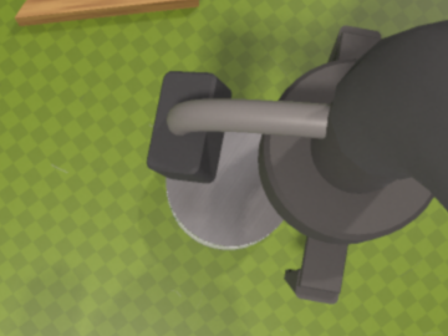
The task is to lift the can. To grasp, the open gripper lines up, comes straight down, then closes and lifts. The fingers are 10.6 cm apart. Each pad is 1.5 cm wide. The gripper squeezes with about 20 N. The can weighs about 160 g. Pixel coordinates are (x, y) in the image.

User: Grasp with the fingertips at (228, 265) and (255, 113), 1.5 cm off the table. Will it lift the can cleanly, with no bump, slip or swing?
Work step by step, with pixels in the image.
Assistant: Way in: clear.
The fingers overlap it by 2.0 cm from their tips.
Width at the pads: 8.4 cm
Once gripped, the pads press on it head-on.
Weight: about 160 g
Center of mass: (229, 185), 0.9 cm horizontally from the middle of where it's gripped
The pads can hold that.
Answer: Yes
